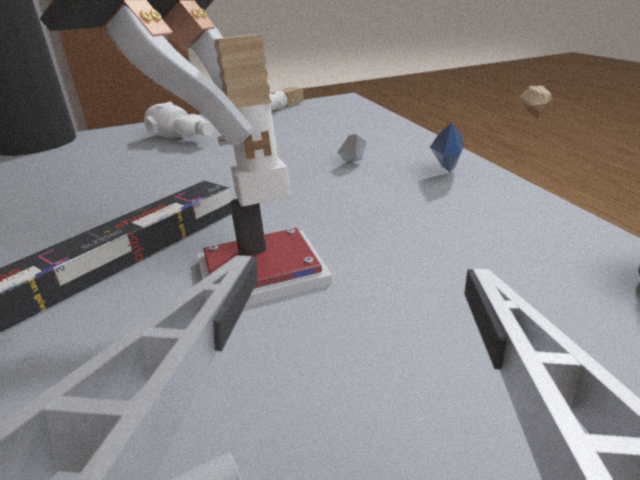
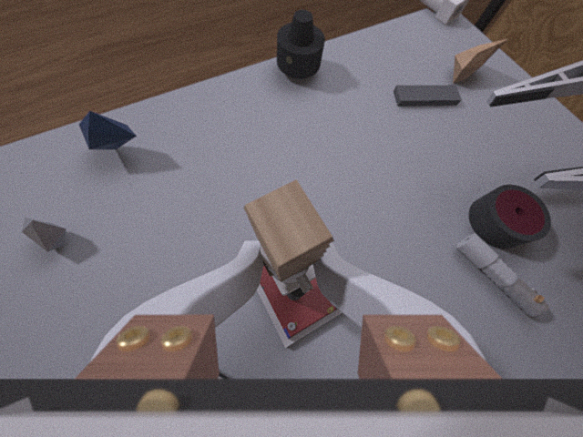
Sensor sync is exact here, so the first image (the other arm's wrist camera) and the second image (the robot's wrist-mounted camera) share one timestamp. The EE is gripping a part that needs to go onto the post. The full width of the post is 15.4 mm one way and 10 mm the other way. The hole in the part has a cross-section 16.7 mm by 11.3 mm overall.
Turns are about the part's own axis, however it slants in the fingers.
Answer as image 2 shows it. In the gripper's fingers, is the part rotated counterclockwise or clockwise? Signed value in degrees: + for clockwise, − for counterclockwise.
-29
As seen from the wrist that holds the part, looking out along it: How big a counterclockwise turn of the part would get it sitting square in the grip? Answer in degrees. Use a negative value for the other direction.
-29
